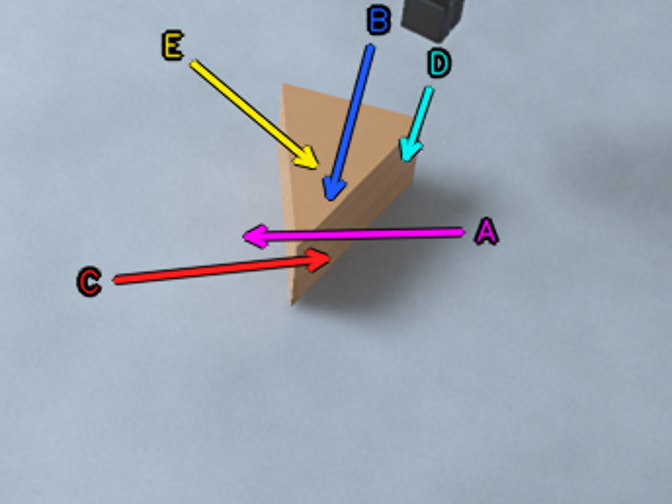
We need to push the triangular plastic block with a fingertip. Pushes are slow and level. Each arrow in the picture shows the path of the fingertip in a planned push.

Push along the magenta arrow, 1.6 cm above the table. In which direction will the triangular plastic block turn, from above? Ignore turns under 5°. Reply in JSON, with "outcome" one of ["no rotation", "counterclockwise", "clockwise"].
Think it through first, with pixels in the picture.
The push goes from [460, 232] to [247, 236].
In the picture, it goes mostly left.
The center of mass is at [330, 178].
The push's line passes below the center of mass.
Pushing left, below the center of mass, turns it clockwise.
Answer: {"outcome": "clockwise"}
